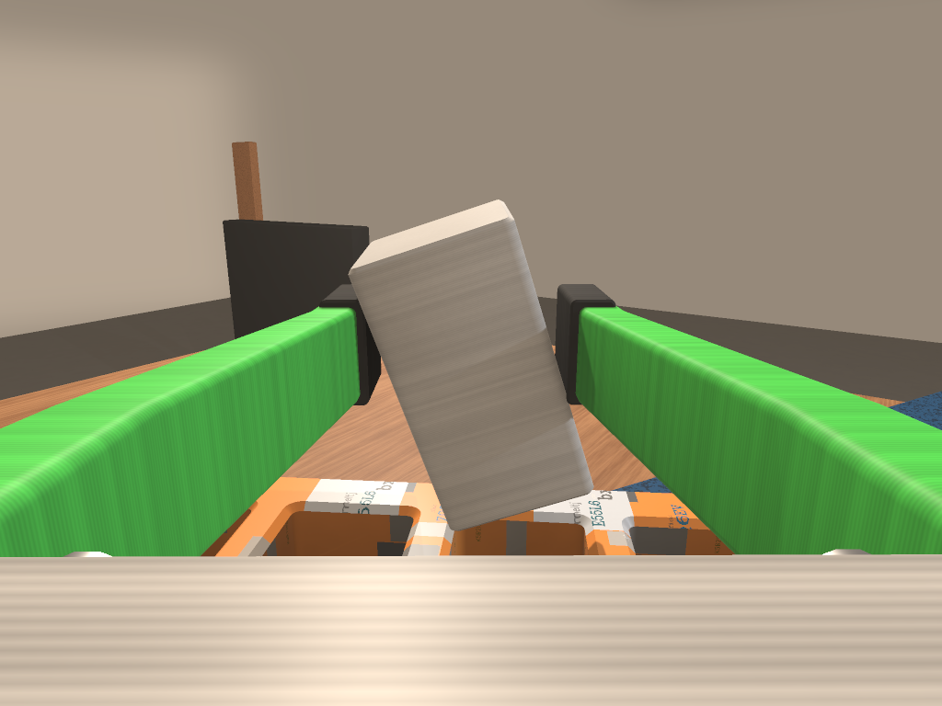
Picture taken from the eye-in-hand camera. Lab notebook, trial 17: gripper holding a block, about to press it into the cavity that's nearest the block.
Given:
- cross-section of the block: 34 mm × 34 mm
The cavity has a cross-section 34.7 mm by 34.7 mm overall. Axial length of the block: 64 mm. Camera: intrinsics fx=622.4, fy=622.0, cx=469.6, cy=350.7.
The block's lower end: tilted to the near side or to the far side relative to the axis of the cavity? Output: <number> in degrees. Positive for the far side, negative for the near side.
+6
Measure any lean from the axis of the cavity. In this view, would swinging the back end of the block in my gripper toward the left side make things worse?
Yes
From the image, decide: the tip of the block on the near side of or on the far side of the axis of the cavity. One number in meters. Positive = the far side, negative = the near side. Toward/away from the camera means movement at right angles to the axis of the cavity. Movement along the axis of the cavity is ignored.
+0.0064
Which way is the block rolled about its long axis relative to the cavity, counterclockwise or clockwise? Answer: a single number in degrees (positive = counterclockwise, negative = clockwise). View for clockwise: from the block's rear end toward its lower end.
+5
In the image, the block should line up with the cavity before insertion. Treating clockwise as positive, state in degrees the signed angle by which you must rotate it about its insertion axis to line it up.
+5°
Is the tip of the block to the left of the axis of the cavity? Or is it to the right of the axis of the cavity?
Left
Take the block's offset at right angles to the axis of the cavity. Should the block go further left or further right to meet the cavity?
right
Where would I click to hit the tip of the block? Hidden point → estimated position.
(516, 475)
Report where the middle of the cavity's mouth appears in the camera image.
(519, 550)
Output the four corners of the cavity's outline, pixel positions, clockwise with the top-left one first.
(456, 511), (584, 517), (598, 600), (439, 591)
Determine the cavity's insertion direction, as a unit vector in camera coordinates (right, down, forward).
[0.00, 0.96, 0.27]
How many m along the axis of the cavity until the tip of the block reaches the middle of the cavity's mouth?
0.0172 m
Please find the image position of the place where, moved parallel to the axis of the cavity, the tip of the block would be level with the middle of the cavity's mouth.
(514, 536)
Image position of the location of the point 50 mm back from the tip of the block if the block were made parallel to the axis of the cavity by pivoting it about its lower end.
(520, 275)
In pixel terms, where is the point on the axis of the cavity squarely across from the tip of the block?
(520, 487)
